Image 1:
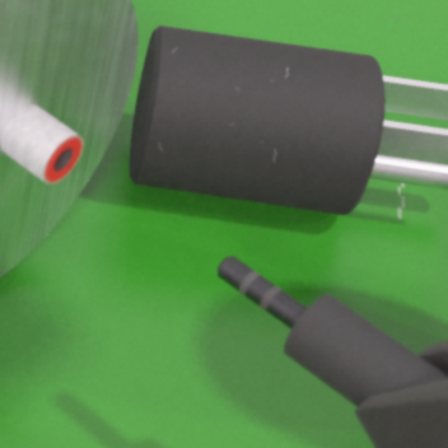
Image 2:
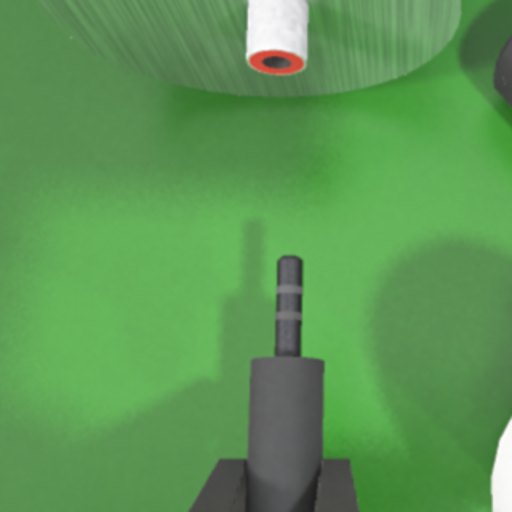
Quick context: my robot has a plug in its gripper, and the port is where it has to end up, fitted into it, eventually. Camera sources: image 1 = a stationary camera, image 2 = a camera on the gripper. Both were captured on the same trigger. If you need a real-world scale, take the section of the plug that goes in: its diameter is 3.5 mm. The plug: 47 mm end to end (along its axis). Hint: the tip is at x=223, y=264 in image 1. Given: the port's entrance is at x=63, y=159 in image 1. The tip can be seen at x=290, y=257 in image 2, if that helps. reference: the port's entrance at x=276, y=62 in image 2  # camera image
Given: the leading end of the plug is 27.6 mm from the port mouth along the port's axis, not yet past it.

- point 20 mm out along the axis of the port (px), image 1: x=169, y=236
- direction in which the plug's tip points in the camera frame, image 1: [-0.67, -0.53, 0.52]
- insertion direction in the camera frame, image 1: [-0.67, -0.53, 0.52]
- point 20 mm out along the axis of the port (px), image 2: x=272, y=200
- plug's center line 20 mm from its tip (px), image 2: x=286, y=406
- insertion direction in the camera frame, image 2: [0.00, -0.98, 0.20]
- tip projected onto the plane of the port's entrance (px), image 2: x=295, y=65
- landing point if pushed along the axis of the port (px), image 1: x=74, y=158

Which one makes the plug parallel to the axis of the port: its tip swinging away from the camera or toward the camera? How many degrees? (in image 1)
0 degrees

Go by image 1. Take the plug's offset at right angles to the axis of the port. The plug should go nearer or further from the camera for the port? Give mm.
Nearer, 2 mm.

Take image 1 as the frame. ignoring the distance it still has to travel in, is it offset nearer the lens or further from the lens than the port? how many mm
further from the lens, 2 mm

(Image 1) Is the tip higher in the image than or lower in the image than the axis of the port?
higher

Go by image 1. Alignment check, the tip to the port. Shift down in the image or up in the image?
down

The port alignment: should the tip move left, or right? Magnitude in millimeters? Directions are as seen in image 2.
left, 3 mm
